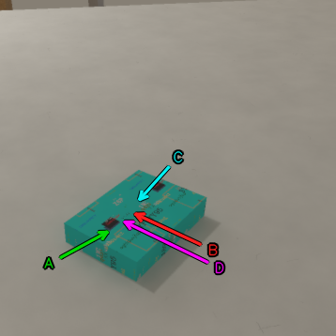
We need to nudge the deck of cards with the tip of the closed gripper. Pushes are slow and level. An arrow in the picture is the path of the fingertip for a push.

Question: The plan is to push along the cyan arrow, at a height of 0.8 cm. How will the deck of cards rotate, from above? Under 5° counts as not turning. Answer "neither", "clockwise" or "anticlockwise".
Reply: anticlockwise
